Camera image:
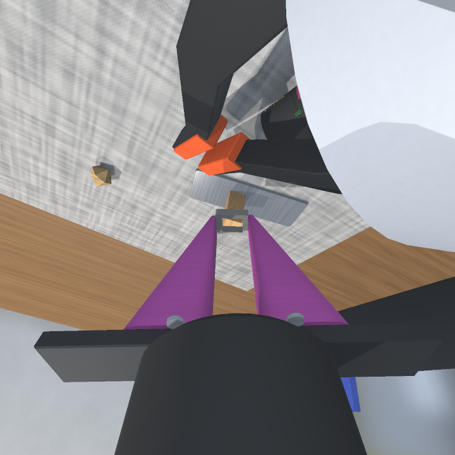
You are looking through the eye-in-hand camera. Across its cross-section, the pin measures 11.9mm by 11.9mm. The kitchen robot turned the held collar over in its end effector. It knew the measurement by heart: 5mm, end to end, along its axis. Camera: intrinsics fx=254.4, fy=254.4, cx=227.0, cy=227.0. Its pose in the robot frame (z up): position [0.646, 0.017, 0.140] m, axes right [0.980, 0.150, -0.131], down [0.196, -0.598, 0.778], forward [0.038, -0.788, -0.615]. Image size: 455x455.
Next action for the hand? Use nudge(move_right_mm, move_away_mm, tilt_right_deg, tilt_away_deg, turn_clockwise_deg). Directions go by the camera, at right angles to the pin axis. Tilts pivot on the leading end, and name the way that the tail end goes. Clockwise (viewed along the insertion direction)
nudge(-0.1, 21.6, -2, 1, 19)

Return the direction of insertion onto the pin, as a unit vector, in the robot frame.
[0.00, 0.00, -1.00]

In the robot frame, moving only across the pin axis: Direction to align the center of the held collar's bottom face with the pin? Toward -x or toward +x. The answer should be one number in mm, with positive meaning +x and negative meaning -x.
1.3

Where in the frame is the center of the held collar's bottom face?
x=232, y=219

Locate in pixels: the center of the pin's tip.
x=231, y=226

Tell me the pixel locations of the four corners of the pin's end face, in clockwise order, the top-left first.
x=225, y=218, x=242, y=223, x=236, y=233, x=220, y=228

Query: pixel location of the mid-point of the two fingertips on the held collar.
x=232, y=225

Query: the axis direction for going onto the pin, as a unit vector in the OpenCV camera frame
[0.13, -0.78, 0.61]

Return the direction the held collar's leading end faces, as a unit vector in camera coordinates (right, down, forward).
[0.09, -0.77, 0.63]

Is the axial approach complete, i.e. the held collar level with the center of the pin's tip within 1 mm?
no

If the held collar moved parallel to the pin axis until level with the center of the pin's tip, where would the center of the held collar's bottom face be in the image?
x=234, y=204
